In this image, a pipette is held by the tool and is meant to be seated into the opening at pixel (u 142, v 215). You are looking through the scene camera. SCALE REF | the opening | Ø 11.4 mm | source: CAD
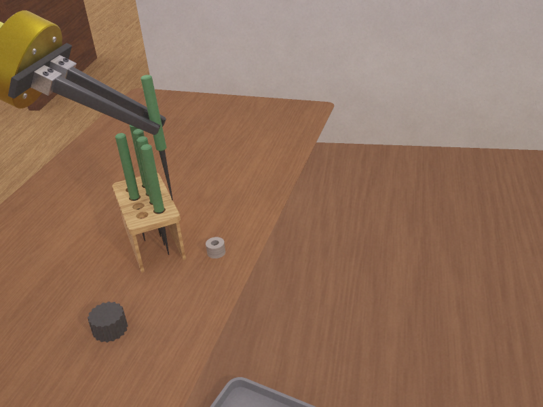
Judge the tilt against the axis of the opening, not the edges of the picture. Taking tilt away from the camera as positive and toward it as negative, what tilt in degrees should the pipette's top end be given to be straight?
-4°
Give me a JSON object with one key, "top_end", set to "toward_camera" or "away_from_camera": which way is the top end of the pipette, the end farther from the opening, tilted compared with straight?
{"top_end": "away_from_camera"}
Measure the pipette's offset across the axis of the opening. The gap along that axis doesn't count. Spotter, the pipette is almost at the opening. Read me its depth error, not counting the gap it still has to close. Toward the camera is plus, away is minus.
-11 mm
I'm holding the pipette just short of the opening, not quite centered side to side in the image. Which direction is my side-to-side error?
Rightward.
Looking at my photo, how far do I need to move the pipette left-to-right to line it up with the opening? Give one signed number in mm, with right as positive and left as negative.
-30 mm
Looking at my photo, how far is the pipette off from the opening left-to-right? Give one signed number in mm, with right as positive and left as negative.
+30 mm
